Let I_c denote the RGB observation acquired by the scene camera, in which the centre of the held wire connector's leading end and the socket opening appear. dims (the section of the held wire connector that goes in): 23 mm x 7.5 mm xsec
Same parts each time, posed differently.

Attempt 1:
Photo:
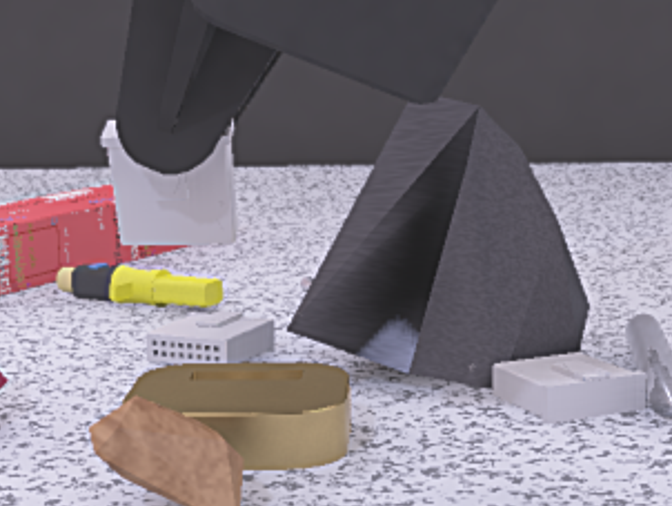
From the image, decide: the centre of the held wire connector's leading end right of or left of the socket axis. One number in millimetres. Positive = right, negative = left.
-12.4
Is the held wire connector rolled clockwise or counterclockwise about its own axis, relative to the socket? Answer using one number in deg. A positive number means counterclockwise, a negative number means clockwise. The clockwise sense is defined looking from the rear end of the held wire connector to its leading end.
-1
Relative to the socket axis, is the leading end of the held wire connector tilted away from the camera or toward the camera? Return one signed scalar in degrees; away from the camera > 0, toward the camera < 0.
+20
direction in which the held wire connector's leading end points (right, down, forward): [0.05, 0.83, 0.56]

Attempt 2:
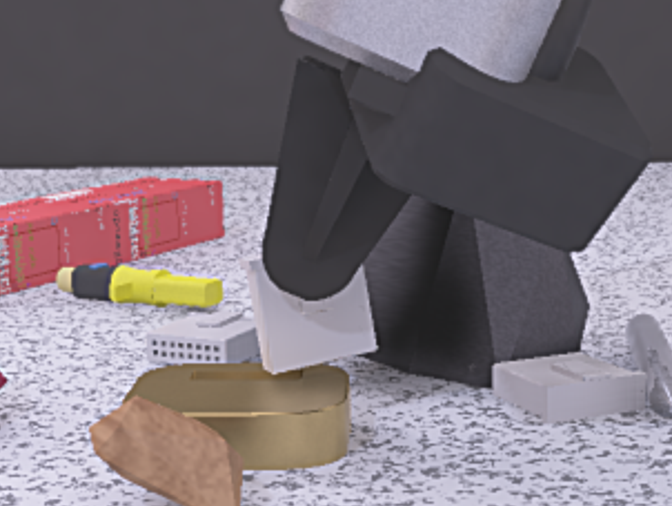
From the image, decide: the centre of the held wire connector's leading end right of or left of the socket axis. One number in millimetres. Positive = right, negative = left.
+15.4
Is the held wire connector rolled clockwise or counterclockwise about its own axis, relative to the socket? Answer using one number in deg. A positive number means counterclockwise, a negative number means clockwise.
+22
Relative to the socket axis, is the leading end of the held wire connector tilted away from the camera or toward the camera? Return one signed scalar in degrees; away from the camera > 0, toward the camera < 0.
-3
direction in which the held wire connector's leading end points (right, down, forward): [0.17, 0.96, 0.20]

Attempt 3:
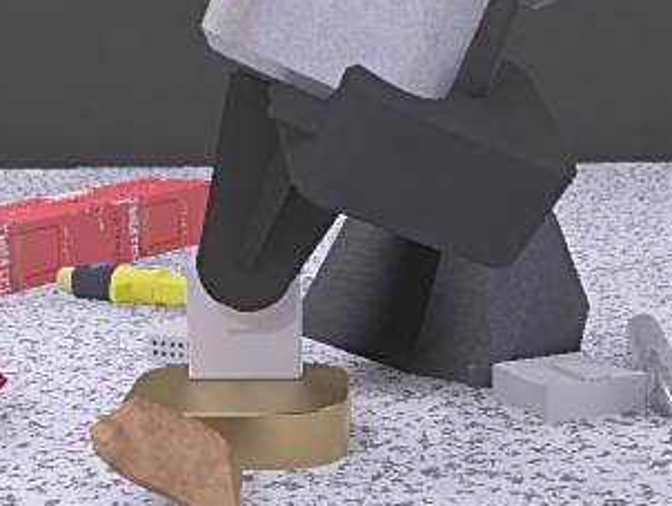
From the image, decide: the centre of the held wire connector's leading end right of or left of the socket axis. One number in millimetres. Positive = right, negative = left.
0.0
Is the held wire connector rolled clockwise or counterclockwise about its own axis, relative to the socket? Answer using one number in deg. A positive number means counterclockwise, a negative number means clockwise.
0
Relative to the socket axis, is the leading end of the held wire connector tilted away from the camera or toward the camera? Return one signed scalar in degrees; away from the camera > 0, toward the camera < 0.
0
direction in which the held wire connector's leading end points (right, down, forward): [0.02, 0.97, 0.25]

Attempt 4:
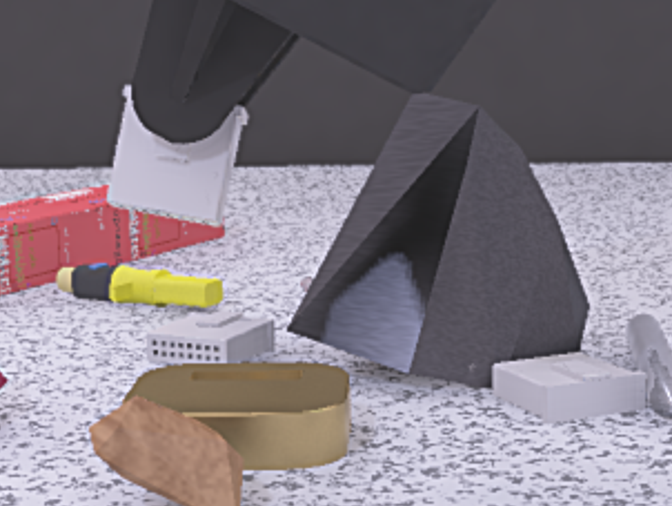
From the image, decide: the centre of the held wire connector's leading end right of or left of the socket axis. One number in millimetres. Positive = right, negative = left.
-15.6
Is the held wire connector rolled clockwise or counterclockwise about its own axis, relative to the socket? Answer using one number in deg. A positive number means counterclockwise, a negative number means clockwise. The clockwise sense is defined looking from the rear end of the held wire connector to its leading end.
-4
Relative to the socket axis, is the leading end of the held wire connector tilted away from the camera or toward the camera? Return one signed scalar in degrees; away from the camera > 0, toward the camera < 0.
-15
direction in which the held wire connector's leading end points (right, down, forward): [-0.20, 0.98, -0.02]

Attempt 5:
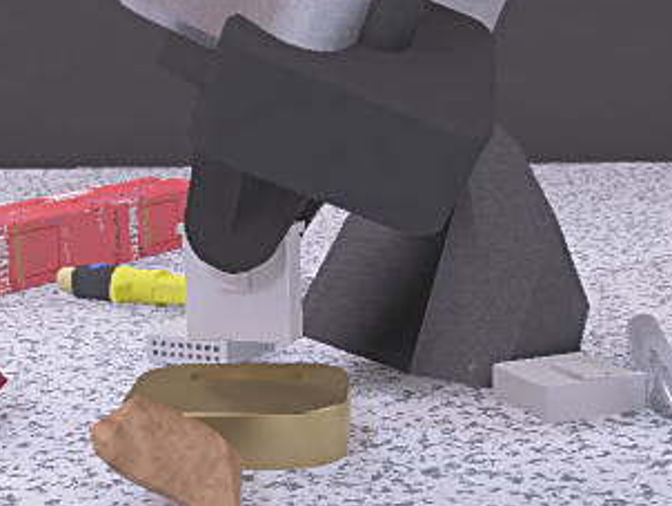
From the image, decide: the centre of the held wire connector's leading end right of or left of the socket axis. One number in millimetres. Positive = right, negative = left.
-0.1
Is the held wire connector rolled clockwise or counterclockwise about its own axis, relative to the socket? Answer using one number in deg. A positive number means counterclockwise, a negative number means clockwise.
-17
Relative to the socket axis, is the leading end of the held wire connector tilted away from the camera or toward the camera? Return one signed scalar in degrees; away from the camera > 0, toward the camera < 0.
-2
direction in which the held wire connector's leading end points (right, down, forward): [0.03, 0.97, 0.22]

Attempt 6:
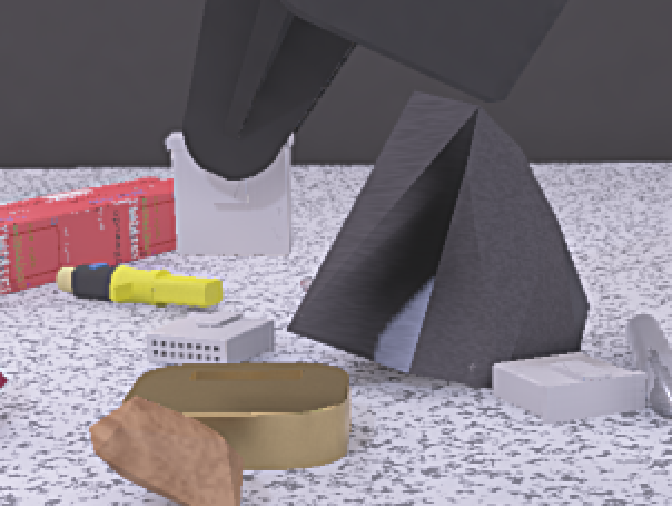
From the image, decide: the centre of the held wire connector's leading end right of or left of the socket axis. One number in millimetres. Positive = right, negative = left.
-1.3
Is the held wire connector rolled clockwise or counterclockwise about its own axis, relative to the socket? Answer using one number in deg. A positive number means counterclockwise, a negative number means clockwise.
-2
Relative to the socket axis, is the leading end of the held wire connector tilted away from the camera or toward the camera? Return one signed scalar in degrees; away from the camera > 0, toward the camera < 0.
+5
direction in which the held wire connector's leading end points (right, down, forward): [0.03, 0.94, 0.33]

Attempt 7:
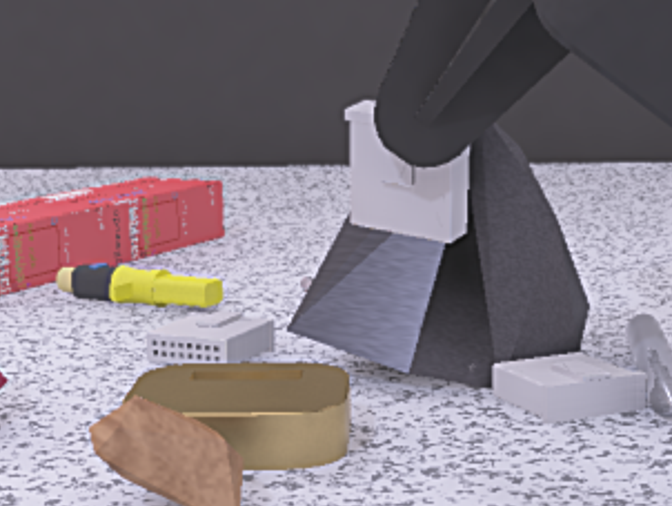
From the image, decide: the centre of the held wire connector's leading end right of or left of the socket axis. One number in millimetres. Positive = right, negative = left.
+33.5
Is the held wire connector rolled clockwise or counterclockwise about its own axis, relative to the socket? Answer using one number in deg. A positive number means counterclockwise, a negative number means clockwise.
-29
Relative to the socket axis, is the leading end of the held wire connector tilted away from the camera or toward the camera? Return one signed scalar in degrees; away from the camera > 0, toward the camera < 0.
+11
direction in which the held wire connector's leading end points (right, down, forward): [0.02, 0.90, 0.43]

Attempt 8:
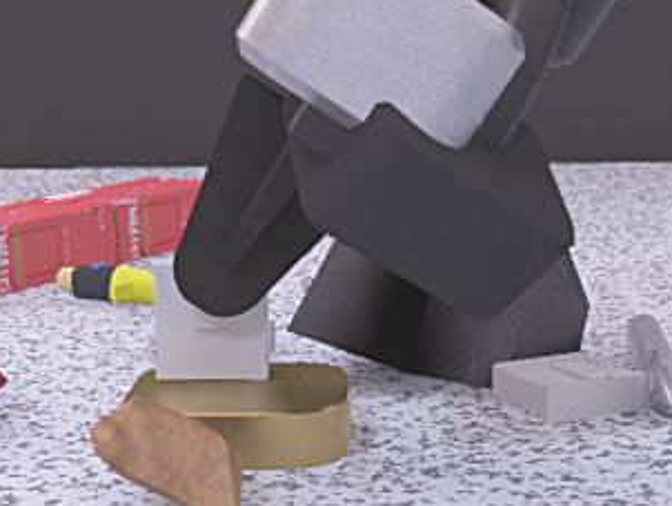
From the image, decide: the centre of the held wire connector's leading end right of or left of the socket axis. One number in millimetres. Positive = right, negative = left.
-6.9
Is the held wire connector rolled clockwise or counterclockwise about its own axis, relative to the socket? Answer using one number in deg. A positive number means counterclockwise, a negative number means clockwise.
+3
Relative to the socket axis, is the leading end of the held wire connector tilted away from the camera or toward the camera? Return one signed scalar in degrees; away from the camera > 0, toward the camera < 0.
0
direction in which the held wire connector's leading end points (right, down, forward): [-0.01, 0.97, 0.24]
